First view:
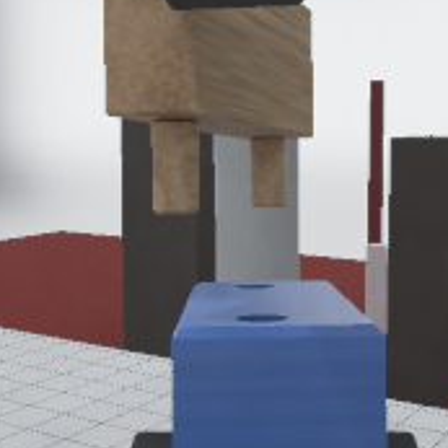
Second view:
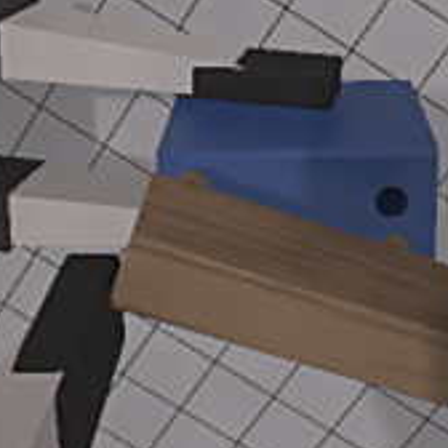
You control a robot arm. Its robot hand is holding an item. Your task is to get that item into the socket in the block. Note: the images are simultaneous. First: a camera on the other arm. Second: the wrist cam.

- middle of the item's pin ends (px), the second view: (293, 216)

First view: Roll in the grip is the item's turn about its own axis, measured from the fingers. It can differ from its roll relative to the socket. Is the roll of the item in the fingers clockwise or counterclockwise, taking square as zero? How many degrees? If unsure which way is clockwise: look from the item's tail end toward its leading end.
clockwise, 20.1 deg
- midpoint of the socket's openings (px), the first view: (257, 299)

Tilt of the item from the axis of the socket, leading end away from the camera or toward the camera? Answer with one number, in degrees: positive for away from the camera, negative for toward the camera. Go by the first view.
0.0
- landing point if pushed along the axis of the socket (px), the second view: (293, 184)
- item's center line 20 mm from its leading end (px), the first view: (227, 89)
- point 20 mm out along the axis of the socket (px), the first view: (256, 180)
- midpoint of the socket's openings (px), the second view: (294, 203)
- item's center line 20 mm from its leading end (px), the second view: (294, 267)
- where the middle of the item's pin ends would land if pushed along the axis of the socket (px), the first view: (229, 300)
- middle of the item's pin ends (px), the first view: (228, 209)

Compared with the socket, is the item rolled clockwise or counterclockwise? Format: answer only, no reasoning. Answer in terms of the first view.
clockwise
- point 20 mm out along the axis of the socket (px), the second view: (295, 248)
